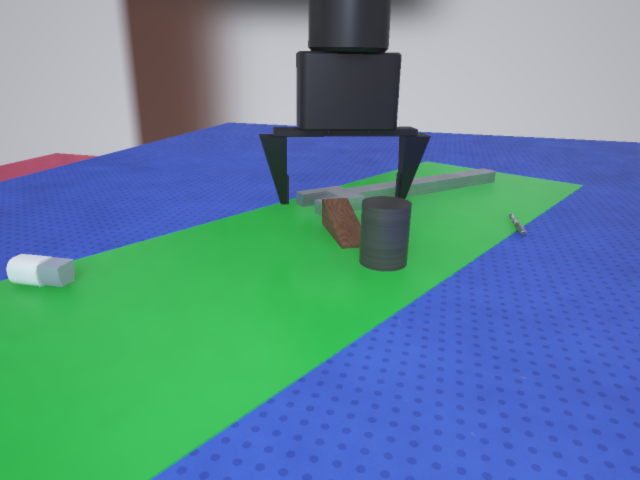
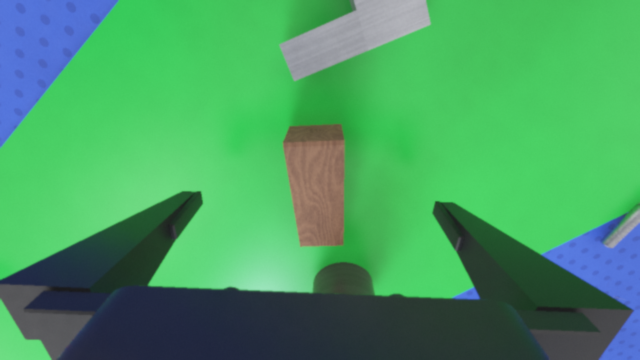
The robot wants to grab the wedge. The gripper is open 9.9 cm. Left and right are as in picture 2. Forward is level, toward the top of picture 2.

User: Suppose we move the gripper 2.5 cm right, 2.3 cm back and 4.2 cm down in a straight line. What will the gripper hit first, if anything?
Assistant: The table
